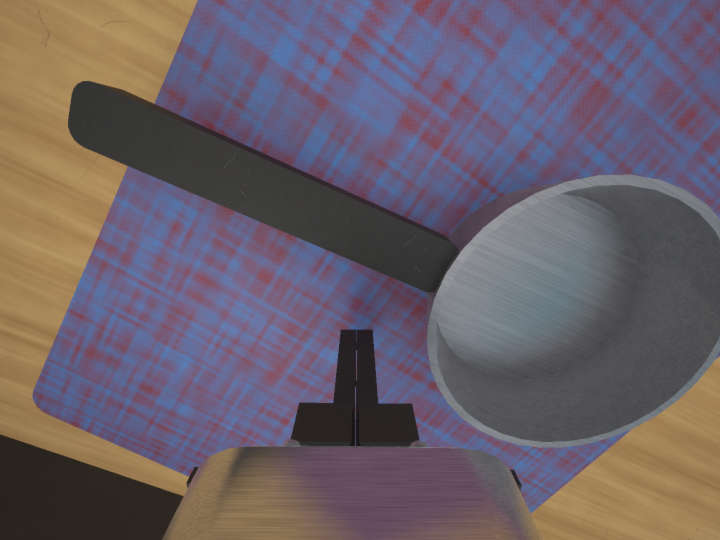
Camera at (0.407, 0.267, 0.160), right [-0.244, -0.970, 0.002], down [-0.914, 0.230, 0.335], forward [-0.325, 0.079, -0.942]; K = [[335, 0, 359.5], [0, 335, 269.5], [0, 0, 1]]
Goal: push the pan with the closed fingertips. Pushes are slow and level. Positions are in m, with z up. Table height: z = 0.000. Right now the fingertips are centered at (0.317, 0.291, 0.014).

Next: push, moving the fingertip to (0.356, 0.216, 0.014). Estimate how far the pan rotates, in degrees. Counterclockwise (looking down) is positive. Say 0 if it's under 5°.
-28
